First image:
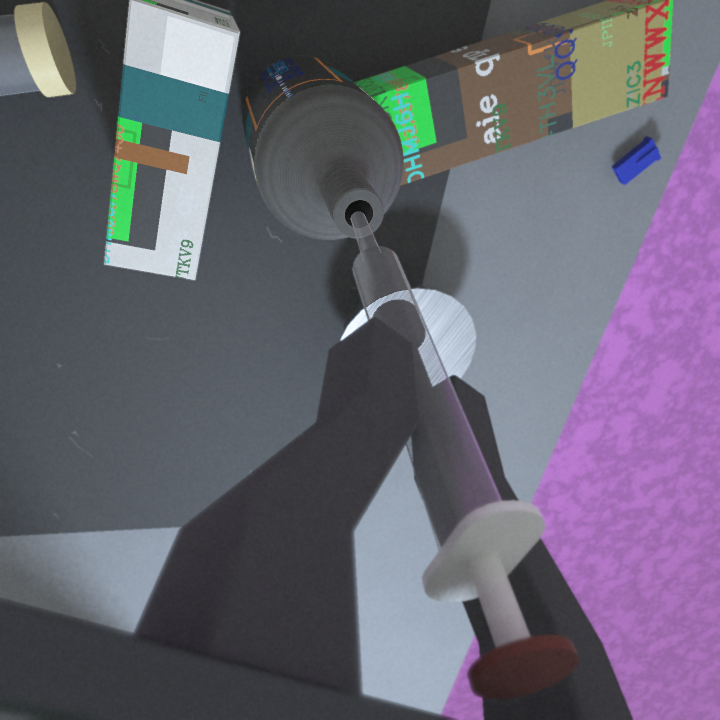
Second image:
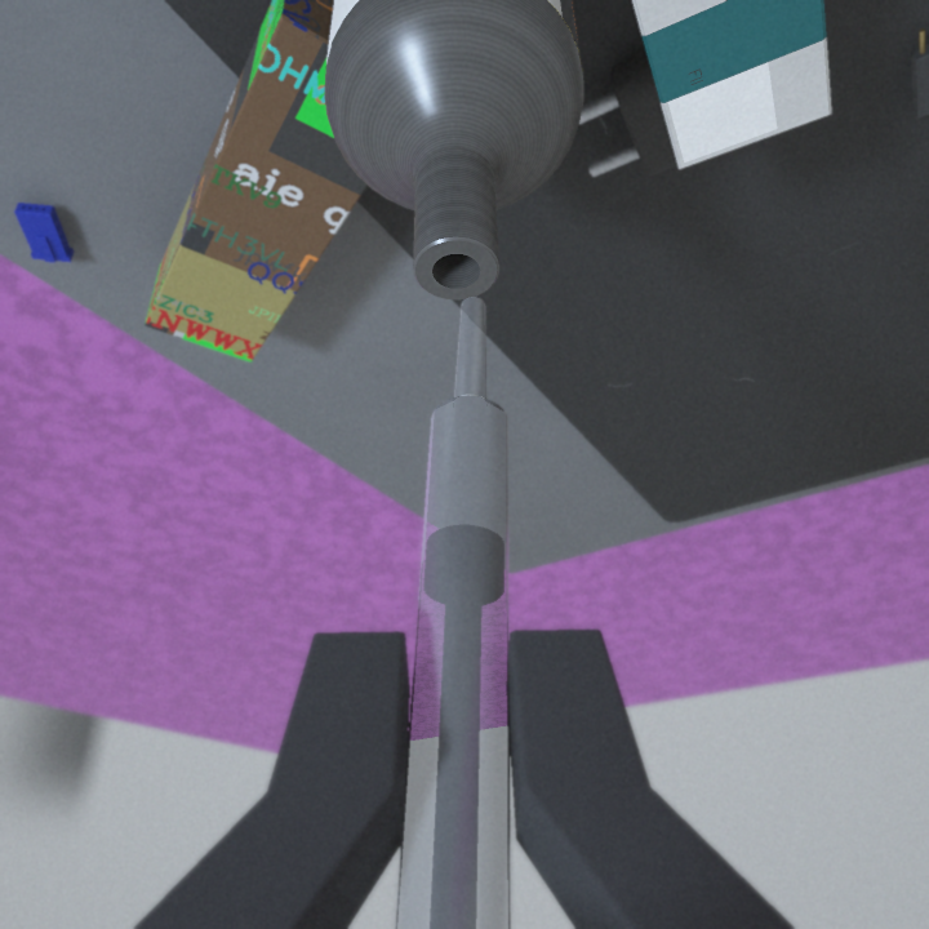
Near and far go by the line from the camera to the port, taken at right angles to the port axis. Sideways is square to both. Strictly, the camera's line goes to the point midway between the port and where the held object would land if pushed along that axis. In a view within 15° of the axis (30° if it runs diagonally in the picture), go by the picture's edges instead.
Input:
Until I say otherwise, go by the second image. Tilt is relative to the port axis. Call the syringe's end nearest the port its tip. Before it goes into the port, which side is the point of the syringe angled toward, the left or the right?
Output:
It's angled toward the right.

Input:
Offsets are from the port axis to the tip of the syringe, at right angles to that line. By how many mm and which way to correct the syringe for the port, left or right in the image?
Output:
2.6 mm left

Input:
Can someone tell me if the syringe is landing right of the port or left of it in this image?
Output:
It's landing right of it.

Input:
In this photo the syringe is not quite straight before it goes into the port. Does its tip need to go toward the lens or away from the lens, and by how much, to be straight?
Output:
Toward the lens, 6°

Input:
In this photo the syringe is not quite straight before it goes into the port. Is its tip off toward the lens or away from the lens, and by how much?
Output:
Away from the lens, 6°

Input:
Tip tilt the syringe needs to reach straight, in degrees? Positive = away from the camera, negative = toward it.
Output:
-6°
